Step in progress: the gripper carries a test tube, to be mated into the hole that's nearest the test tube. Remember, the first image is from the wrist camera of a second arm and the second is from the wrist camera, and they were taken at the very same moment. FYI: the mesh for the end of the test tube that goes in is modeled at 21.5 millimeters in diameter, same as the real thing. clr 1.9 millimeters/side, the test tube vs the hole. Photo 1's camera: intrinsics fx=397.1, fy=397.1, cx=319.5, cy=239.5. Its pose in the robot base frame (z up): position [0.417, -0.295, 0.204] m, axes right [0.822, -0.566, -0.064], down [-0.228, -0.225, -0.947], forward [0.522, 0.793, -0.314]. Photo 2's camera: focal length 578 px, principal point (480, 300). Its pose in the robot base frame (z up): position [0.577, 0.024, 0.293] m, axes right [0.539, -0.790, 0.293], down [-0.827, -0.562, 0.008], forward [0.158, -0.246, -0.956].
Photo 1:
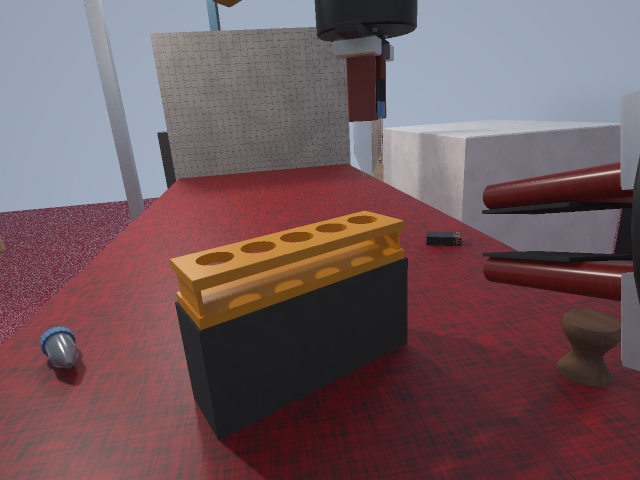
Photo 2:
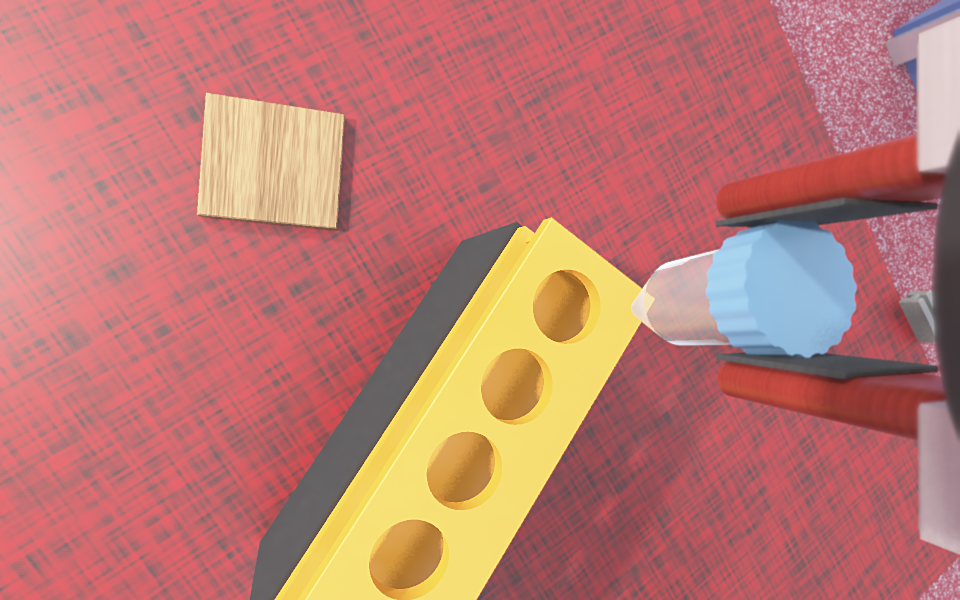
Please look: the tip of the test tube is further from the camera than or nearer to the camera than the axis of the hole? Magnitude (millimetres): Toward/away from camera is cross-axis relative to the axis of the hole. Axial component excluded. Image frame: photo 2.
6 mm further
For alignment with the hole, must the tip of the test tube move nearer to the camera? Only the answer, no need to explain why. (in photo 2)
yes
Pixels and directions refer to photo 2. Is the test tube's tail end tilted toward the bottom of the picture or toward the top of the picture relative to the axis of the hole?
up
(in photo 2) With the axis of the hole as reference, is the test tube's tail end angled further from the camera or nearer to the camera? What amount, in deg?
0 deg
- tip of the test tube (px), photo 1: (367, 177)
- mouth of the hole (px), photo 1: (362, 219)
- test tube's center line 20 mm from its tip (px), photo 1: (367, 151)
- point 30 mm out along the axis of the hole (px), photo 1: (361, 183)
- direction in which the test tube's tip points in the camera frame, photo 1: [0.03, 0.97, 0.23]
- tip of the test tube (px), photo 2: (639, 308)
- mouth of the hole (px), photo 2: (567, 306)
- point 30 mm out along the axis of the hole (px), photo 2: (612, 308)
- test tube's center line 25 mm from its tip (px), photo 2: (696, 300)
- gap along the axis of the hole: 35 mm
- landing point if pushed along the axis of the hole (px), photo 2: (582, 306)
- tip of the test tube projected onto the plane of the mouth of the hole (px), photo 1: (368, 219)
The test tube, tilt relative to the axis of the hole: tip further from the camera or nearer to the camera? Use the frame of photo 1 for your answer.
nearer
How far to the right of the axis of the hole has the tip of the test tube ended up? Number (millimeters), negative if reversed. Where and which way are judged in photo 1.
+5
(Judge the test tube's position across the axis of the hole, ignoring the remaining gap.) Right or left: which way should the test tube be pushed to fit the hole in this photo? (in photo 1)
It should be pushed to the left.
